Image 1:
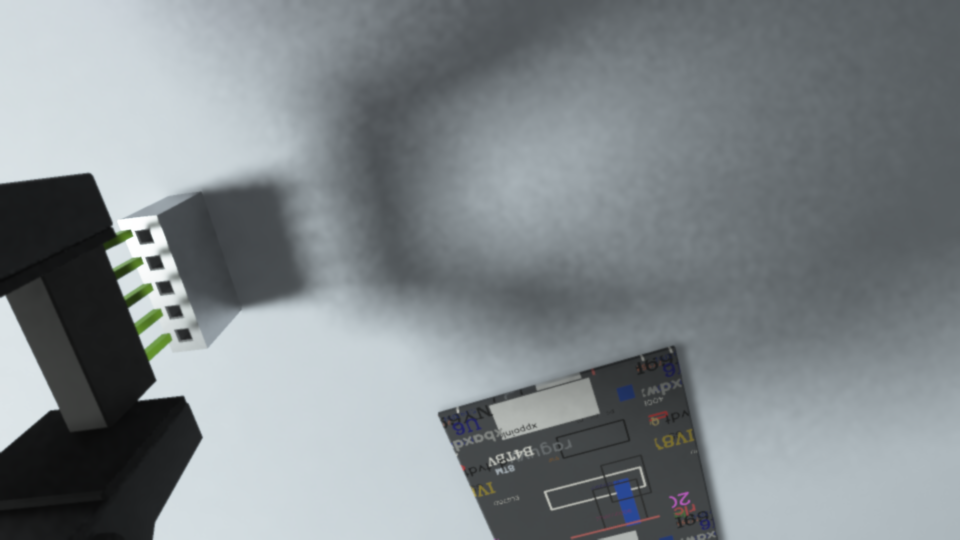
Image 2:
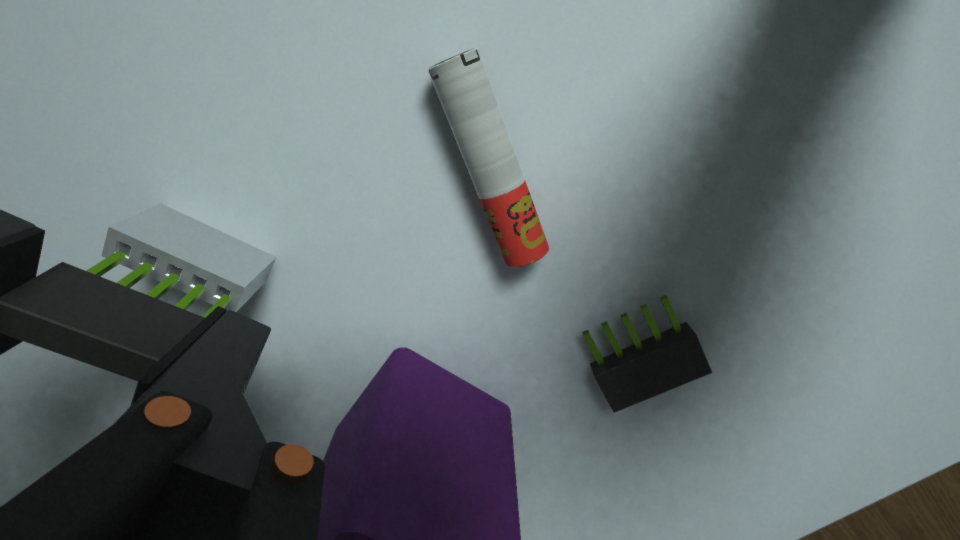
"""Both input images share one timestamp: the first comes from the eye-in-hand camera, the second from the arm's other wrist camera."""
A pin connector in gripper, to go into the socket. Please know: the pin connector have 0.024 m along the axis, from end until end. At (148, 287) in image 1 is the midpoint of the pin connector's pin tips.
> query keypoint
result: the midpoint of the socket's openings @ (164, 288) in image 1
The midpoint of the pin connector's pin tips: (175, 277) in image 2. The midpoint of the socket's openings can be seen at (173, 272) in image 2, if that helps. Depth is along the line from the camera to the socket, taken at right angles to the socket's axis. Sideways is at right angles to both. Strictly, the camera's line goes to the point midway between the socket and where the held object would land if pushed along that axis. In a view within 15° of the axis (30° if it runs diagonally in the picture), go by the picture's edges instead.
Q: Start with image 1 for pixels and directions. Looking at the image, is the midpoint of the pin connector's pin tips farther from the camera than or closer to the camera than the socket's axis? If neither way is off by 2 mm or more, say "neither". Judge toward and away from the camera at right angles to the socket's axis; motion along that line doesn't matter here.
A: neither
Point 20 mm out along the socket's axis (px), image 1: (94, 343)

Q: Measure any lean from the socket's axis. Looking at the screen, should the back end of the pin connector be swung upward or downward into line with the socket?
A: downward

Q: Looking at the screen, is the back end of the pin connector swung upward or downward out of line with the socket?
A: upward
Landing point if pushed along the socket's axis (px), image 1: (157, 280)
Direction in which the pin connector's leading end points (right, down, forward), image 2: [-0.02, -0.45, 0.89]
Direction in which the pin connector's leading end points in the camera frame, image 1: [-0.04, -0.34, 0.94]
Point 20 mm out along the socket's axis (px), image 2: (102, 320)
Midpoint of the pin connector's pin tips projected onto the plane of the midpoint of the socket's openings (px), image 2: (182, 271)

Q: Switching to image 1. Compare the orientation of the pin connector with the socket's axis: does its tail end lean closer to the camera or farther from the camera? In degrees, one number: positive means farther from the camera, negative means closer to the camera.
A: -3
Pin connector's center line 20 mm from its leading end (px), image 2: (106, 335)
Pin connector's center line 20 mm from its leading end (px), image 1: (73, 338)
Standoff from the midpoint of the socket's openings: 2.7 mm
